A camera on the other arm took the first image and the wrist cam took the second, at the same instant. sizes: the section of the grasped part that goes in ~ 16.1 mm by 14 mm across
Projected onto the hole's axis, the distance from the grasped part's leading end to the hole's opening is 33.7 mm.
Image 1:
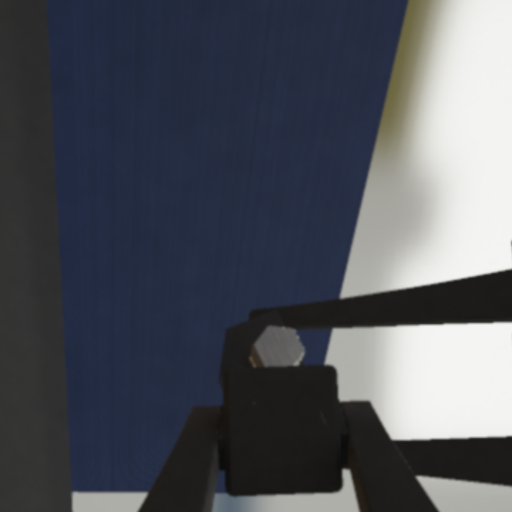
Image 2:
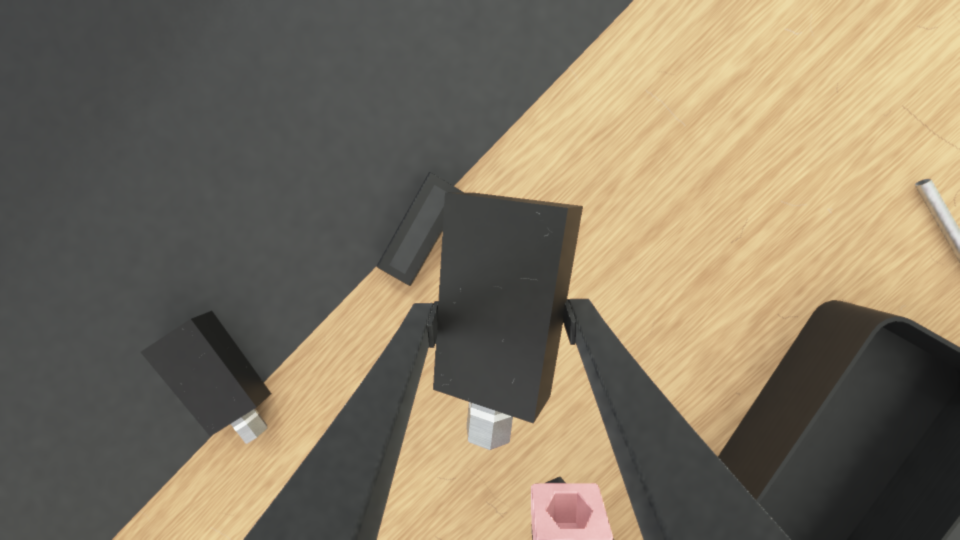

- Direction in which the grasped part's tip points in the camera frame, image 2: [-0.10, 0.97, 0.22]
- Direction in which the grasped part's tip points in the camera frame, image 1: [0.13, -0.33, -0.94]
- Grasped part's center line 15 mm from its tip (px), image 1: [273, 362]
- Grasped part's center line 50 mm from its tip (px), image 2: [503, 294]
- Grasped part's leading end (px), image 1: [279, 347]
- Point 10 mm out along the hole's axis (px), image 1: [282, 437]
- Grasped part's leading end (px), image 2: [487, 435]
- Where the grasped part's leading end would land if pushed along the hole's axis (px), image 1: [278, 320]
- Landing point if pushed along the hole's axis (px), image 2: [491, 509]

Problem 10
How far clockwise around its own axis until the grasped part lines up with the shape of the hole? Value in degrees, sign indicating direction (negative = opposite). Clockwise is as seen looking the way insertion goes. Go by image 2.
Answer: -23

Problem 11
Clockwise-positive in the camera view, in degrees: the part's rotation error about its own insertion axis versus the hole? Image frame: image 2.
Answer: 23°

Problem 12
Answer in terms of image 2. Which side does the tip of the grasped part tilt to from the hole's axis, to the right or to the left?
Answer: Left

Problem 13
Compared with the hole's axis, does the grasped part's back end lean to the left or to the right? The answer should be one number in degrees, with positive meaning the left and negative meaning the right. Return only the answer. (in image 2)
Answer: -8
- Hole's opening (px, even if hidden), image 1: [282, 435]
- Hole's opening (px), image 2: [569, 509]

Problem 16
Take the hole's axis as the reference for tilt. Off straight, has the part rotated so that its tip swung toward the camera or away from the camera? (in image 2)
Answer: Toward the camera

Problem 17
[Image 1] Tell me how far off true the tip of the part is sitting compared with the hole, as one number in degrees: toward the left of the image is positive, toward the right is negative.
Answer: -7°

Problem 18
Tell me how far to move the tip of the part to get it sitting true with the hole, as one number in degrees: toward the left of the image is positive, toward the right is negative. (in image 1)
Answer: 7°
